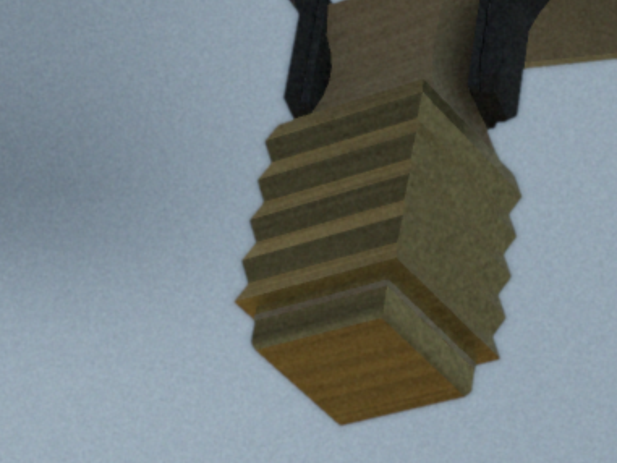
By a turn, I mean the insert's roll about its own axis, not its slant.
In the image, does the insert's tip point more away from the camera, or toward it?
toward

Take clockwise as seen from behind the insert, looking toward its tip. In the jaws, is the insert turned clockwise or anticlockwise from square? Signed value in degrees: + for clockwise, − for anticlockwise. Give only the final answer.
15.8

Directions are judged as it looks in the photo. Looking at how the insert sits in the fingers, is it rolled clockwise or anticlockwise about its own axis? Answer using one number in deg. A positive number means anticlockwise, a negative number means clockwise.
15.8

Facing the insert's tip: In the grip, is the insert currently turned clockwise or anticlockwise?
anticlockwise

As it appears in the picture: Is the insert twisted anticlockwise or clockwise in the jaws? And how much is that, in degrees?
anticlockwise, 15.8°
